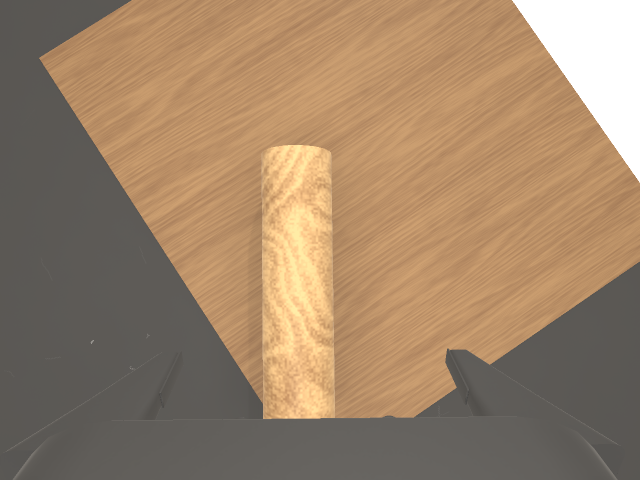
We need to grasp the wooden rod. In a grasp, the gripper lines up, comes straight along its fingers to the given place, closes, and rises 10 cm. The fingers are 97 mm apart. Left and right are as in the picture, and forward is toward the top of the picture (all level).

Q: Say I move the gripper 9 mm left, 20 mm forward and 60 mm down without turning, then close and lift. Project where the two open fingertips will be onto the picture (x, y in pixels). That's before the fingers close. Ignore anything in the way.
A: (203, 290) and (390, 289)

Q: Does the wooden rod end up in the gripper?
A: No.
